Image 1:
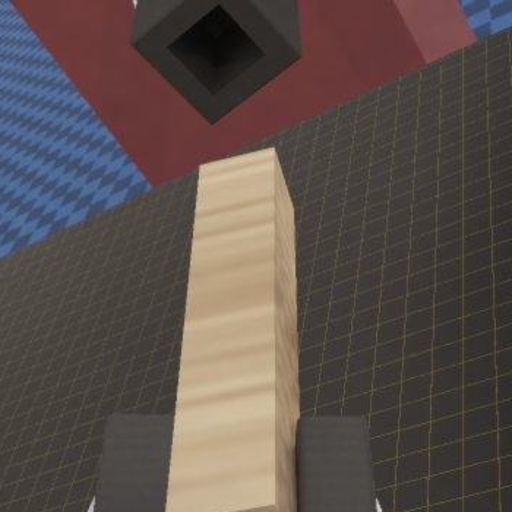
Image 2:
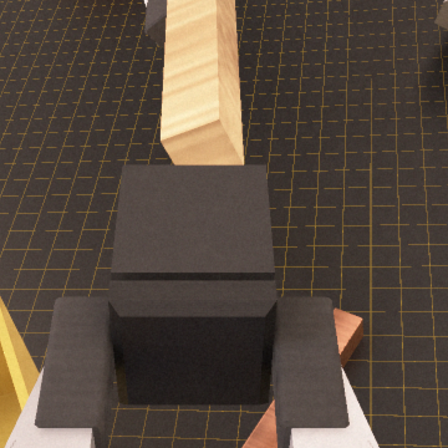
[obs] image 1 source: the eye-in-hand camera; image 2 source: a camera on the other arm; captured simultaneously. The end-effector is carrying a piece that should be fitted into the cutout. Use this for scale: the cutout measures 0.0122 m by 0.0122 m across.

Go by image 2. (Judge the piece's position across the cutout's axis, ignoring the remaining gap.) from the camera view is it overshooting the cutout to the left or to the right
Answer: to the right

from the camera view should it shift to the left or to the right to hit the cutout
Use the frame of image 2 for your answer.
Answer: to the left

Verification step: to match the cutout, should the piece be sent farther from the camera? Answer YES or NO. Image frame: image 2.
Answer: NO

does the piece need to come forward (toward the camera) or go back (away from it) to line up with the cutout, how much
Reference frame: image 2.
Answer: forward, 9.8 mm

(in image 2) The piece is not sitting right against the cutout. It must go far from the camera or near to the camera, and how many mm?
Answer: Near to the camera, by 9.8 mm.

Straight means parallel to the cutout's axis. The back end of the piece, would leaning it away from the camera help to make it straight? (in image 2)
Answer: Yes
